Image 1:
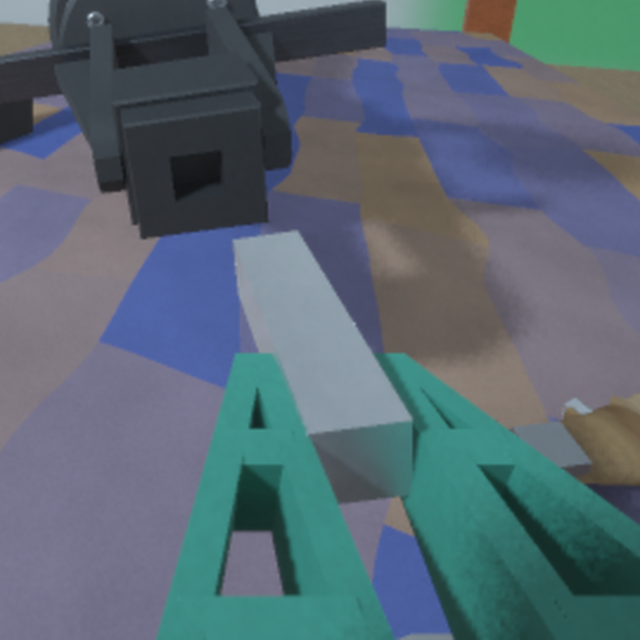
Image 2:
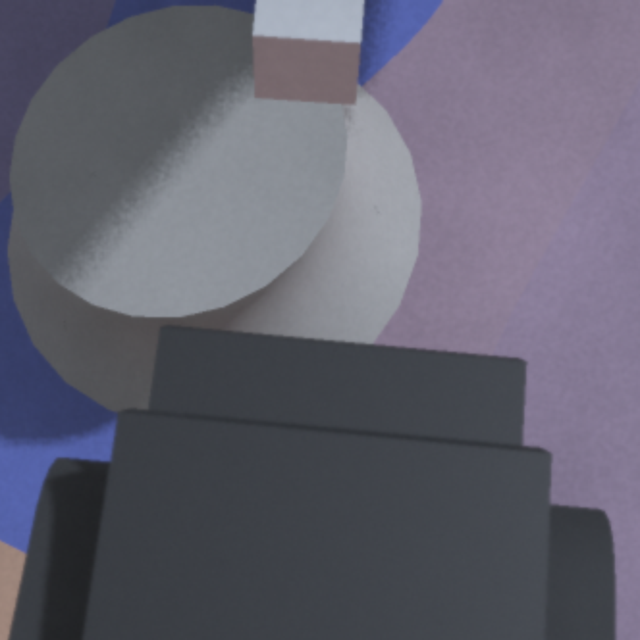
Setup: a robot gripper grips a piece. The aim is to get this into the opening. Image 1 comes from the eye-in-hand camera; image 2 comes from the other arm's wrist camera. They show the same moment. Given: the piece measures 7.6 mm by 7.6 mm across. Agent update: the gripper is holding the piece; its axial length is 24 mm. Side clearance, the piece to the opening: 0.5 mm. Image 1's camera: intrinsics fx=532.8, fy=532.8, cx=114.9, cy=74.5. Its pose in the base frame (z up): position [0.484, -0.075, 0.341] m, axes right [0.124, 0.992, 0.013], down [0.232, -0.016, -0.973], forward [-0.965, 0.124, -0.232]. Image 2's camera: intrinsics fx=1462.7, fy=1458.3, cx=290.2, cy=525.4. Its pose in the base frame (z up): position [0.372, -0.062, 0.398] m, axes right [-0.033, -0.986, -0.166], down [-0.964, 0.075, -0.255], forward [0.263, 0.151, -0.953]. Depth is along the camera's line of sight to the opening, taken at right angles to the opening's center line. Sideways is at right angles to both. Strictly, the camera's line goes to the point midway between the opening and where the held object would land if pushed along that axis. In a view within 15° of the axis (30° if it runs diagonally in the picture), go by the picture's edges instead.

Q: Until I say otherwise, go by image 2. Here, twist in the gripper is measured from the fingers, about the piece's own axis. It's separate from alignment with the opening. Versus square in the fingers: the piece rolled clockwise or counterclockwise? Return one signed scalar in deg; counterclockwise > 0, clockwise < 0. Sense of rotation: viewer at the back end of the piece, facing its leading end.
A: 9
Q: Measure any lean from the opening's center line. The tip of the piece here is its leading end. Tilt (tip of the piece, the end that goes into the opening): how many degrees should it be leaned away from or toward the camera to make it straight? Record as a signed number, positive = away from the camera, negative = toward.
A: -3°
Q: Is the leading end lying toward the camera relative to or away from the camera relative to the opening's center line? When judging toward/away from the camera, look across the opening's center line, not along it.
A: Toward
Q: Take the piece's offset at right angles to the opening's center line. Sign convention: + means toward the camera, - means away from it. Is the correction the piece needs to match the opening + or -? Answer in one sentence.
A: The correction is -.
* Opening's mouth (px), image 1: (198, 176)
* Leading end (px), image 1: (267, 262)
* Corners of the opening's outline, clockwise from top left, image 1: (169, 157), (221, 149), (226, 195), (175, 202)
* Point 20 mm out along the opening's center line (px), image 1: (221, 255)
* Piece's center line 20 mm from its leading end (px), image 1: (338, 414)
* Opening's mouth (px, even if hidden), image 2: (336, 414)
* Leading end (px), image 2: (305, 71)
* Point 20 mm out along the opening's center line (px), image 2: (360, 165)
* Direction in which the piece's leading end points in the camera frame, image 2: [-0.08, 0.95, -0.30]
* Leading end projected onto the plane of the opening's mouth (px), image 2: (268, 391)
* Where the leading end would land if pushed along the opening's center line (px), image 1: (224, 158)
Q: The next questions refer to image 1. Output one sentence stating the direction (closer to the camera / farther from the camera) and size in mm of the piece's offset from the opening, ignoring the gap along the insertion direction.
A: The piece is 1.8 mm closer to the camera.
